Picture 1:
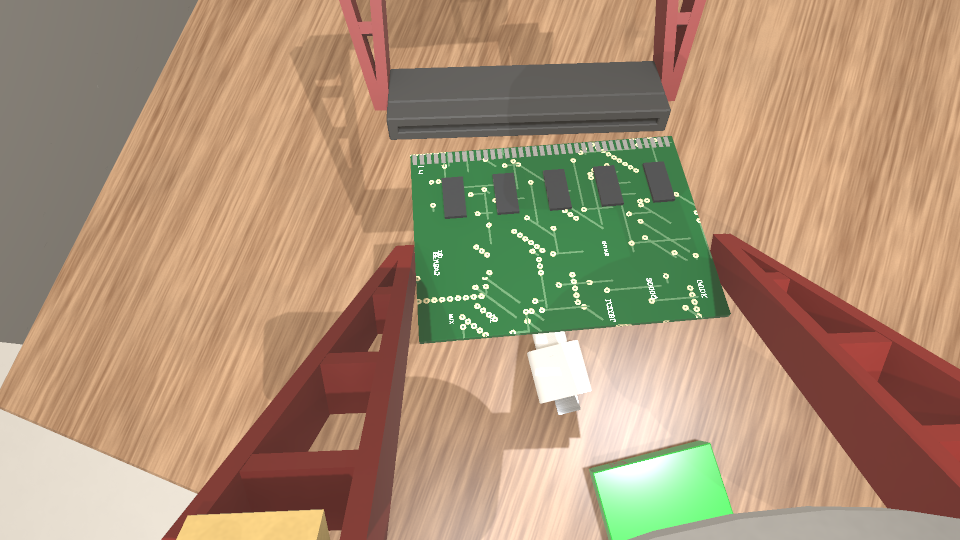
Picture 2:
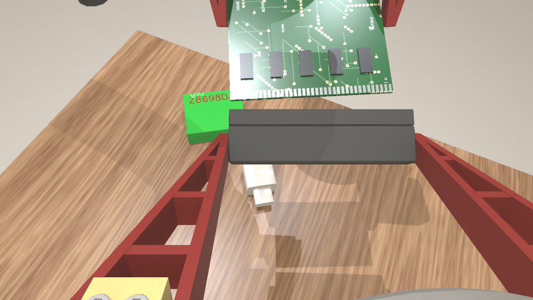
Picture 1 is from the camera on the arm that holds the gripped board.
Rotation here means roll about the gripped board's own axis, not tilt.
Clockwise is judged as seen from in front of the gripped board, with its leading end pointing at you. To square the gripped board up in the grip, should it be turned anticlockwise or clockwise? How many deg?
0 degrees
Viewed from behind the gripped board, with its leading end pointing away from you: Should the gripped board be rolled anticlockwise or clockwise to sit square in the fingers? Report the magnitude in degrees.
0 degrees
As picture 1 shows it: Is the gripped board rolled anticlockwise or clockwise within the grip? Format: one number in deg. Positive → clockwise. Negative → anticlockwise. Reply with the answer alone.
0
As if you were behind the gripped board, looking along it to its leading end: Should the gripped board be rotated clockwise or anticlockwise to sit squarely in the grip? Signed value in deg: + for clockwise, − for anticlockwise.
0
